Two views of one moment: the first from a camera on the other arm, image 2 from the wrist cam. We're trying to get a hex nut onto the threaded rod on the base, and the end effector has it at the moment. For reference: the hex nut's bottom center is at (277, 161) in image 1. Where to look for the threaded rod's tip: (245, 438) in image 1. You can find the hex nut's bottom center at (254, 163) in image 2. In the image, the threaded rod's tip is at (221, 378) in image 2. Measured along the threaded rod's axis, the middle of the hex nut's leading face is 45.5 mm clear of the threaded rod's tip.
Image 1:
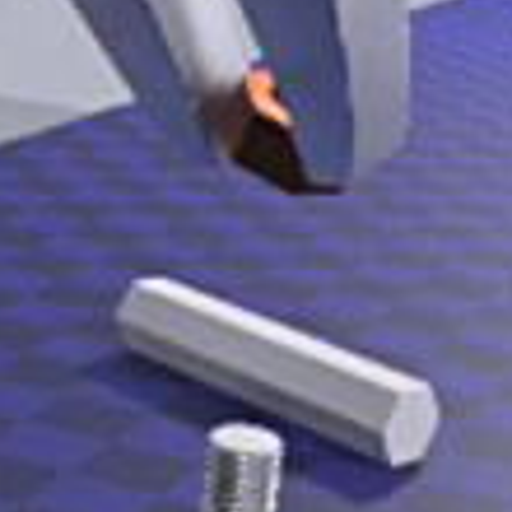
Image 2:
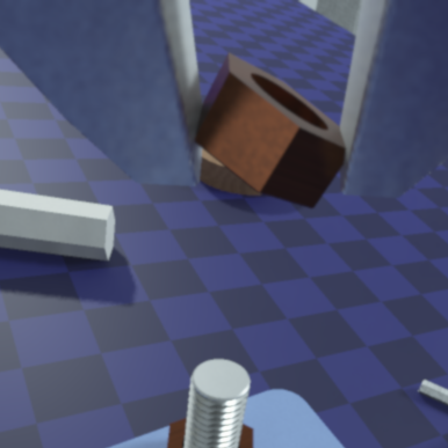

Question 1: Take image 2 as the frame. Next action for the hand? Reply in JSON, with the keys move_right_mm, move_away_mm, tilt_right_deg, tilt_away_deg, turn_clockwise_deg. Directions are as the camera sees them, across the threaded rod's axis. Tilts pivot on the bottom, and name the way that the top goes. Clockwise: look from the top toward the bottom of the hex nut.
{"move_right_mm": 0.0, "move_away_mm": 0.0, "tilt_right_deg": -21, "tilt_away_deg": -6, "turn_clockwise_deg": 0}
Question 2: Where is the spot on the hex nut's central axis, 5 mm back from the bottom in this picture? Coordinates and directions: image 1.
(290, 134)
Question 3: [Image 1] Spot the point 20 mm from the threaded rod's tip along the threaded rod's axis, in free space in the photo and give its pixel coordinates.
(259, 318)
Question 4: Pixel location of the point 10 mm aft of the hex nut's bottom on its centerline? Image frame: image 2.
(289, 103)
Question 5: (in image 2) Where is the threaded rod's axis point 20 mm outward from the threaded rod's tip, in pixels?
(233, 299)
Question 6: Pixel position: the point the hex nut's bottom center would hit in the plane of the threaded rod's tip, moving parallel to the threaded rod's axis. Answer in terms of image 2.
(221, 378)
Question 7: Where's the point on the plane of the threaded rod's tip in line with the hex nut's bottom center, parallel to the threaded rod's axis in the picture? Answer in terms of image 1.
(245, 438)
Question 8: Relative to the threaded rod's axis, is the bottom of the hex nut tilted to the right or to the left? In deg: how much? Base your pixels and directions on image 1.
19 degrees left
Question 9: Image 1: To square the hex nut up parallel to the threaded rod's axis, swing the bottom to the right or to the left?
right
